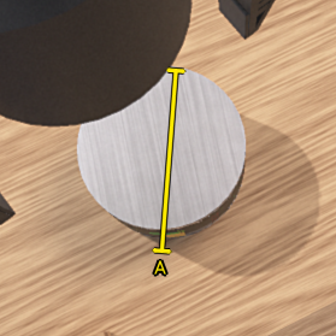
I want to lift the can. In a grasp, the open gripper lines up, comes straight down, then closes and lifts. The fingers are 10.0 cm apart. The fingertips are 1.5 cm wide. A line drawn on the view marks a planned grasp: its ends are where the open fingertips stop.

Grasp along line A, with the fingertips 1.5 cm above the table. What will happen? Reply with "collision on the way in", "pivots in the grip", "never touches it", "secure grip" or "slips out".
secure grip
